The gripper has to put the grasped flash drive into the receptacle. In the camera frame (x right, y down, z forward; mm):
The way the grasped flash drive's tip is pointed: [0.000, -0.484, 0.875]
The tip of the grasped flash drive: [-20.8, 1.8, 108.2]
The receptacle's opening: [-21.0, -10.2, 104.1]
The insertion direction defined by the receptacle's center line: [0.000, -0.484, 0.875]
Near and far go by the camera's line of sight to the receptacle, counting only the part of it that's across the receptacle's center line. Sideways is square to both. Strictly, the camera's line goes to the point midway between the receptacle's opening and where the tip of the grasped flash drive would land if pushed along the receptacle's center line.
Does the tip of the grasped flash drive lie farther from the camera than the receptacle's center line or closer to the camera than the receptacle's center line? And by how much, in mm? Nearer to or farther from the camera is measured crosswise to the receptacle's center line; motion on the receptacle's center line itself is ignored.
Farther, 11.3 mm
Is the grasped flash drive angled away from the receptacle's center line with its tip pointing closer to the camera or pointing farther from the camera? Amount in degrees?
0 deg
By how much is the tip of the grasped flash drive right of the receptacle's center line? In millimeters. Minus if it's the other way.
5.1
